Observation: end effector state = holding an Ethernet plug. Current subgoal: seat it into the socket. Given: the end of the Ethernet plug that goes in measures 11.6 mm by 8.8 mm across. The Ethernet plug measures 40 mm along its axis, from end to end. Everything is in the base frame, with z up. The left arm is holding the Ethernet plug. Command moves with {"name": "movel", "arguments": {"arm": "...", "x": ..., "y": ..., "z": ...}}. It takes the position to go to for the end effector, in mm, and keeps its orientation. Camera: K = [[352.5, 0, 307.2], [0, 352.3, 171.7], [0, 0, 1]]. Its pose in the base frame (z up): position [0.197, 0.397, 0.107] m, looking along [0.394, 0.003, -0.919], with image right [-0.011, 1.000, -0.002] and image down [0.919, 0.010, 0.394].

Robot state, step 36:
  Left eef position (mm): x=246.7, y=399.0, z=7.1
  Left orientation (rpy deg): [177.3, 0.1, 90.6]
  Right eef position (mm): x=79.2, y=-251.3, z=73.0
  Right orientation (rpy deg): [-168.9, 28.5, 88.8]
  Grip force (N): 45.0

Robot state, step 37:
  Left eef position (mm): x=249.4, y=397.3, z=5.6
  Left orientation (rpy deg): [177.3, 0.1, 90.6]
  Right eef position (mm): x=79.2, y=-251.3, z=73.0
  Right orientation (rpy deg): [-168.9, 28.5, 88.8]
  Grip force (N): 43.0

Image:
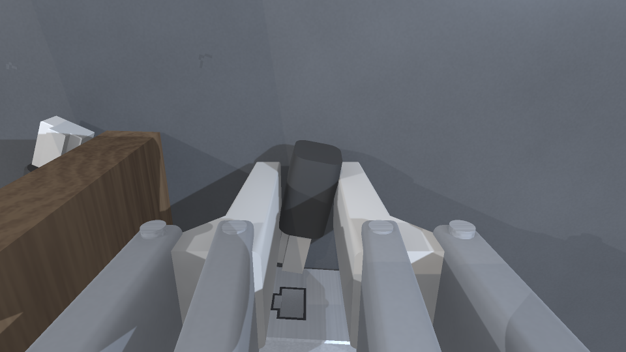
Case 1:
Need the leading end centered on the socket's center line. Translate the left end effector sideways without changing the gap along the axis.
{"name": "movel", "arguments": {"arm": "left", "x": 249.4, "y": 398.0, "z": 14.1}}
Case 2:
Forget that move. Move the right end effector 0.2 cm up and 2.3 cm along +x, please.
{"name": "movel", "arguments": {"arm": "right", "x": 102.2, "y": -251.3, "z": 75.0}}
